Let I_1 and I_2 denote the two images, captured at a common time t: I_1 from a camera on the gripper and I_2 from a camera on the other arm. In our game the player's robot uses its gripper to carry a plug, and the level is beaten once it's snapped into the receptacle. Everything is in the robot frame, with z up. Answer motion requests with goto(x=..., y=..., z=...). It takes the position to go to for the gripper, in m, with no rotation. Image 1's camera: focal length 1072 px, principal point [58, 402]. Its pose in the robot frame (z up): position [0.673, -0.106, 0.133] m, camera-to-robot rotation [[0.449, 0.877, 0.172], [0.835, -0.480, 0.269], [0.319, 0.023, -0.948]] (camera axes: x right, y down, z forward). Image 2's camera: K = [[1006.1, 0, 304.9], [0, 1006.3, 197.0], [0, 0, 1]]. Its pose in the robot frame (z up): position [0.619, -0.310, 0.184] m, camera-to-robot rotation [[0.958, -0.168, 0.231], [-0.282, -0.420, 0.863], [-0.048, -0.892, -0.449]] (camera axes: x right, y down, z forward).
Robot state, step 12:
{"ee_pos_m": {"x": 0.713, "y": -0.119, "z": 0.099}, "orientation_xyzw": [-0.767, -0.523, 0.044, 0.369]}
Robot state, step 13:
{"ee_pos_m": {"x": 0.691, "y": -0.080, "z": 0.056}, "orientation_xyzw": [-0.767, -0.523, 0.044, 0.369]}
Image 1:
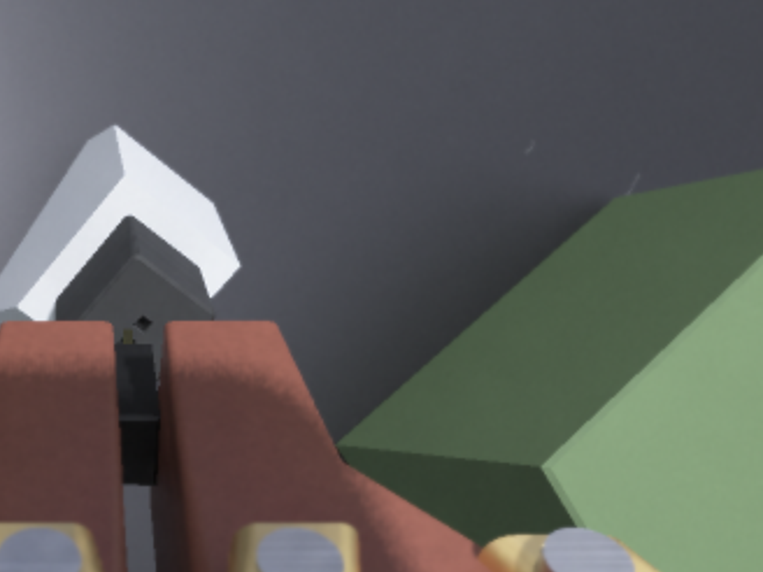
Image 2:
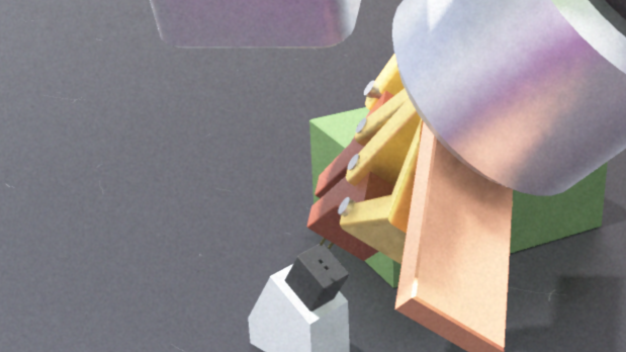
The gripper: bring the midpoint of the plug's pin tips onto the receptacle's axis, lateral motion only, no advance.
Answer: goto(x=0.694, y=-0.080, z=0.055)
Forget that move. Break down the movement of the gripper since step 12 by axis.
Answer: {"x": -0.022, "y": 0.039, "z": -0.043}
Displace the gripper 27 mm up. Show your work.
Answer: Now at {"x": 0.691, "y": -0.080, "z": 0.056}
Move by {"x": 0.000, "y": 0.000, "z": 0.027}
x: 0.691 + 0.000 = 0.691
y: -0.080 + 0.000 = -0.080
z: 0.056 + 0.027 = 0.083
So: goto(x=0.691, y=-0.080, z=0.083)
